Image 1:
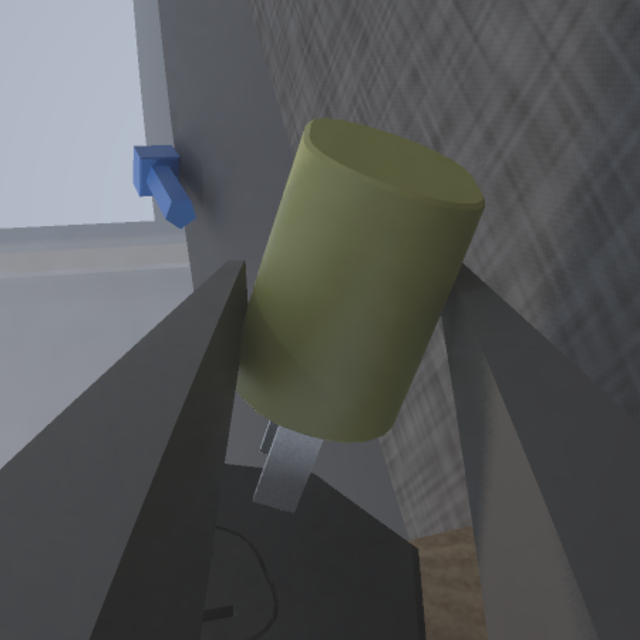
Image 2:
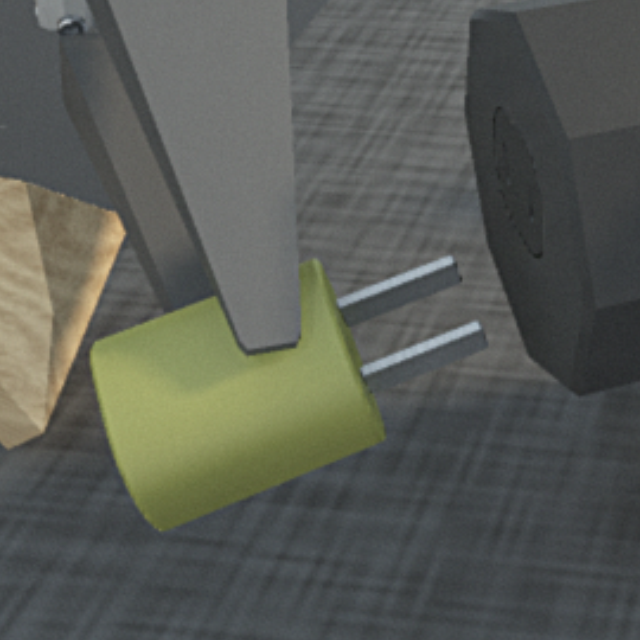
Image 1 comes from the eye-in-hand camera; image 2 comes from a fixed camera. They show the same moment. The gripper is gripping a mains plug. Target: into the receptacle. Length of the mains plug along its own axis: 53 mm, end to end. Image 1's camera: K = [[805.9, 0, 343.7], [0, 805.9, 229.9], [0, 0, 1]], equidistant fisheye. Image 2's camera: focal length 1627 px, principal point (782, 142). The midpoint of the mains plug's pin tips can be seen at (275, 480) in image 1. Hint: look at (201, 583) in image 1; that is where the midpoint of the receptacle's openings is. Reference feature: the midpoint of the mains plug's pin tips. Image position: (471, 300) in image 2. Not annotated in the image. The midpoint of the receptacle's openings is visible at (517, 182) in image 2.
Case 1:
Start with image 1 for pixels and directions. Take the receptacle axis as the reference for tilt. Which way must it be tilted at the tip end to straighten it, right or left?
right

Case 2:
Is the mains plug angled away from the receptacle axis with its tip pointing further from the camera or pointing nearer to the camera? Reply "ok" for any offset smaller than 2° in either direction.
ok

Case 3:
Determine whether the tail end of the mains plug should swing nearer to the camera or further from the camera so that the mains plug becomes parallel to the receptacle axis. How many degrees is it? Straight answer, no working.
Nearer, 1°

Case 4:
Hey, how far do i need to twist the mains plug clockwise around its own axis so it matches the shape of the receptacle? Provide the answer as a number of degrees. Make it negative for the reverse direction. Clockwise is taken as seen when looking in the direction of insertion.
-22

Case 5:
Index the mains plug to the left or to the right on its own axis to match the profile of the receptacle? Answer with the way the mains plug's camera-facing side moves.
Right

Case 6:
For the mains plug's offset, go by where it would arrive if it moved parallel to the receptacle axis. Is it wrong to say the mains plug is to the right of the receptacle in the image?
No

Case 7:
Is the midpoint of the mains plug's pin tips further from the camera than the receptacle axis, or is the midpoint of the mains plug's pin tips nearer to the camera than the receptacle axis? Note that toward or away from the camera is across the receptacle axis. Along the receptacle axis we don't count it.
Further

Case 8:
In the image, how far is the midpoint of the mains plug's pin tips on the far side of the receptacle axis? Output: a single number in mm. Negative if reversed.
12.4

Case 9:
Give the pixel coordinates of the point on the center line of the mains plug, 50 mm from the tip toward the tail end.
(386, 179)

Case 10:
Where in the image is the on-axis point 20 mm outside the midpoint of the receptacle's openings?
(200, 483)

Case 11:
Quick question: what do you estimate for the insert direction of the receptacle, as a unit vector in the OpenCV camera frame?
[-0.10, 0.92, 0.37]

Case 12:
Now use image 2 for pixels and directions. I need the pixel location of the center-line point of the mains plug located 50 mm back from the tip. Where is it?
(148, 429)

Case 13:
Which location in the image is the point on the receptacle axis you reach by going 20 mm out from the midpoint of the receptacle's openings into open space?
(390, 208)

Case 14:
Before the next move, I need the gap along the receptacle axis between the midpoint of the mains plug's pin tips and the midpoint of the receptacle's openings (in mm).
10.9 mm

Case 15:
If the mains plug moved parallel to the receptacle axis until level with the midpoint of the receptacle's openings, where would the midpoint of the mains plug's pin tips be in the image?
(539, 284)

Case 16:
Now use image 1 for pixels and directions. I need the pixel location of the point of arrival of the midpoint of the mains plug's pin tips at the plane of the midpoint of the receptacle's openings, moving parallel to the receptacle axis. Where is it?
(272, 531)

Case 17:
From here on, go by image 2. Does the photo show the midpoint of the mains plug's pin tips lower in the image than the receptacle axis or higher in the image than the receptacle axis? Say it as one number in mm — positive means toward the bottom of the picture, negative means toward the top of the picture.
16.4

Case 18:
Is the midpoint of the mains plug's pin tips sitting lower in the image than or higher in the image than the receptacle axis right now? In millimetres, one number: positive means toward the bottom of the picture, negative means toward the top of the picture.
16.4

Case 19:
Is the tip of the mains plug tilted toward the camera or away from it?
toward

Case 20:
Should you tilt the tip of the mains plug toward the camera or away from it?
away
